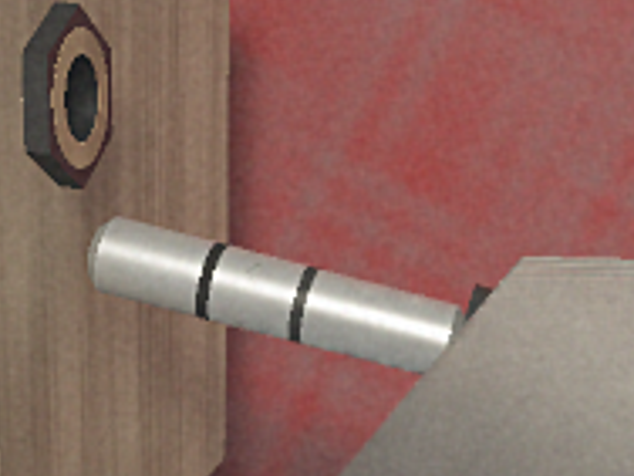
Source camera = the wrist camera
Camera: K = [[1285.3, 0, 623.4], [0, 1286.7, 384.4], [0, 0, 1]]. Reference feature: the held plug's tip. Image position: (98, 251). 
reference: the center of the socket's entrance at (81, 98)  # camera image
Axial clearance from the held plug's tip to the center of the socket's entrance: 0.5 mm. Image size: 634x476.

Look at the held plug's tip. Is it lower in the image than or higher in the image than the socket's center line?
lower

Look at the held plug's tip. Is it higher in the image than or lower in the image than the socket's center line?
lower

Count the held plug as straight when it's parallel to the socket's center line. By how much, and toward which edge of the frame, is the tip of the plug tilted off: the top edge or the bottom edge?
9° toward the top edge

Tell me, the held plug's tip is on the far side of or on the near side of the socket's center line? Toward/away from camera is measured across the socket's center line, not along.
far side

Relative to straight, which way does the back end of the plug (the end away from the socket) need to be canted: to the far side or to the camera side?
Camera side
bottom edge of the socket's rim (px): (79, 142)
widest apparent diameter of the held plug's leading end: 55 px
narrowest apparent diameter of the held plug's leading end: 18 px
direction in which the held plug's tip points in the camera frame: [-0.96, -0.25, -0.09]
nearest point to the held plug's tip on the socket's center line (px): (88, 99)
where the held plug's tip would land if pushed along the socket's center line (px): (92, 250)
